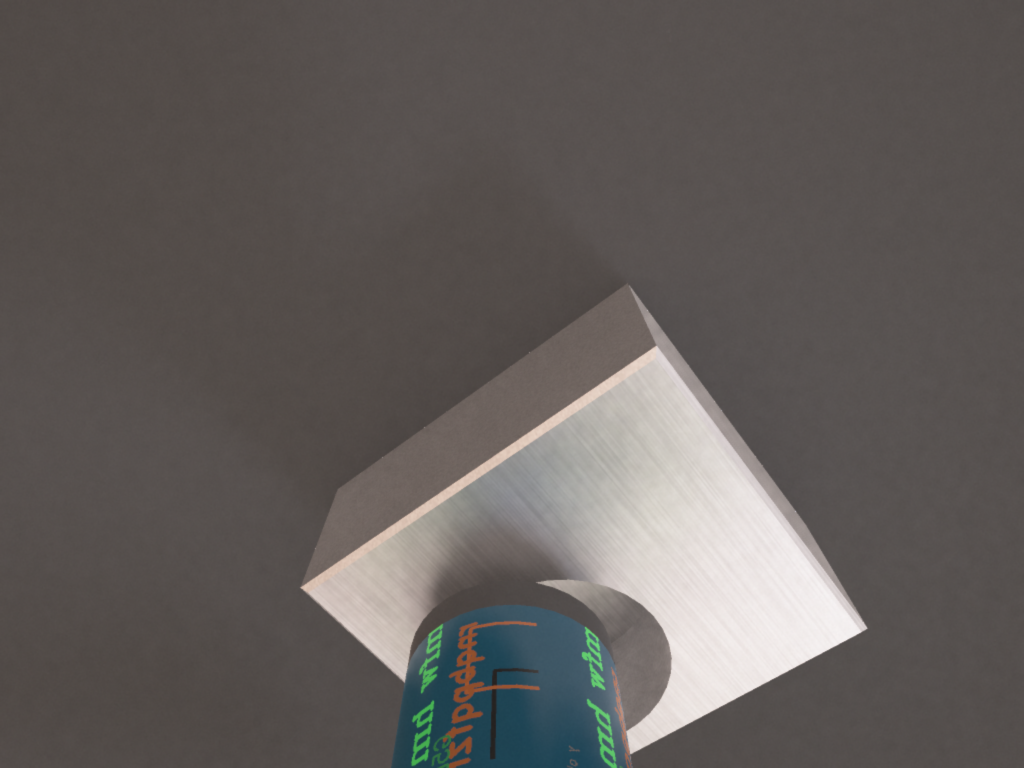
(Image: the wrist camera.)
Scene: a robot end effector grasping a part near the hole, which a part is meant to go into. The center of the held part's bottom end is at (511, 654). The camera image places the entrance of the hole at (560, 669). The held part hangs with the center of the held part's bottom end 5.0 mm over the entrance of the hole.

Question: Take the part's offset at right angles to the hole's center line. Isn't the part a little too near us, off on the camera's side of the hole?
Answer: Yes
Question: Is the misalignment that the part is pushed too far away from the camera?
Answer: No
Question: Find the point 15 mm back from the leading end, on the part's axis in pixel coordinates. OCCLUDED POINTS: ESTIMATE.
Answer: (511, 723)
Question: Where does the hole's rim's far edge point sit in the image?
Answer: (562, 748)
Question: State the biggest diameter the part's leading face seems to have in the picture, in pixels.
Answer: 178 px
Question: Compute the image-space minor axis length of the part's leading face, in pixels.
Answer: 136 px
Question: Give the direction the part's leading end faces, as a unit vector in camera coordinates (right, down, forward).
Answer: [0.00, -0.41, 0.91]
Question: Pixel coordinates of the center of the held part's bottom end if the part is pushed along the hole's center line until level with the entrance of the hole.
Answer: (511, 634)
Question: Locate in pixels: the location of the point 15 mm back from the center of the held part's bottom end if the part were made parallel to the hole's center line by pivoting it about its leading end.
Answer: (511, 722)
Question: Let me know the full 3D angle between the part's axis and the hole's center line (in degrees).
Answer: 0.2 degrees
